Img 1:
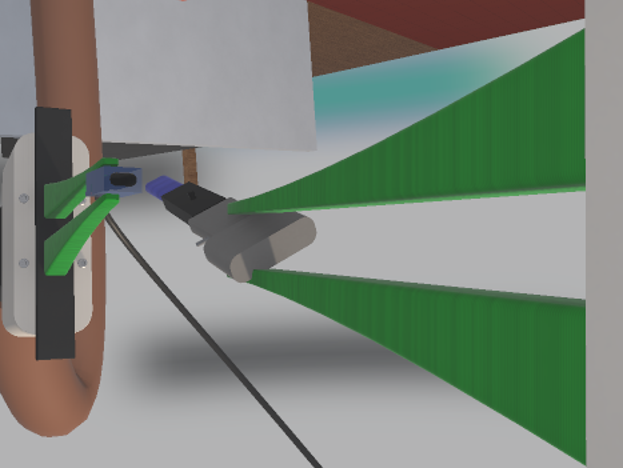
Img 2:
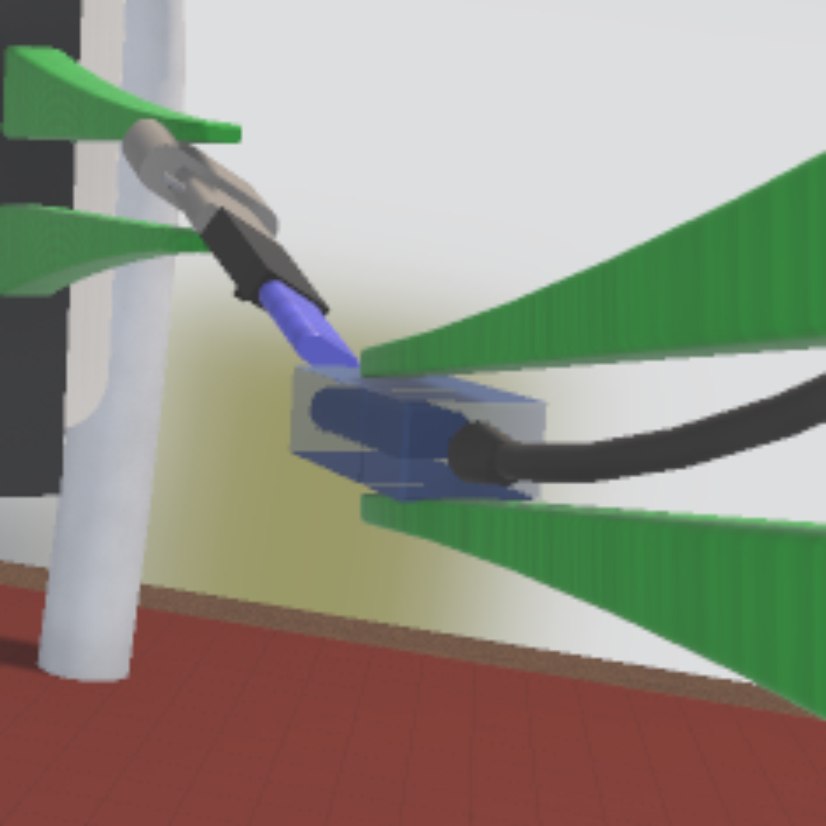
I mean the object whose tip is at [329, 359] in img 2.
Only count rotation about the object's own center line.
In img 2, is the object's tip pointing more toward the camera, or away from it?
Toward

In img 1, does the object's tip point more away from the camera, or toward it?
Away

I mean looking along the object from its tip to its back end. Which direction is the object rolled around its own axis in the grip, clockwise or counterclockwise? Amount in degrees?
29.9° clockwise

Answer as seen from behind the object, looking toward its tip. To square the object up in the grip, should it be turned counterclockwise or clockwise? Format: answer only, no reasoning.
Clockwise

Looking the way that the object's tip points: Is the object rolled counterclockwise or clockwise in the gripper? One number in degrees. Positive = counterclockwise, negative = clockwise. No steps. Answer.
29.9

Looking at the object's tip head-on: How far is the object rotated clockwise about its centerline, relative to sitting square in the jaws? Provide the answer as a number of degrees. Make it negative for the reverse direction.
29.9
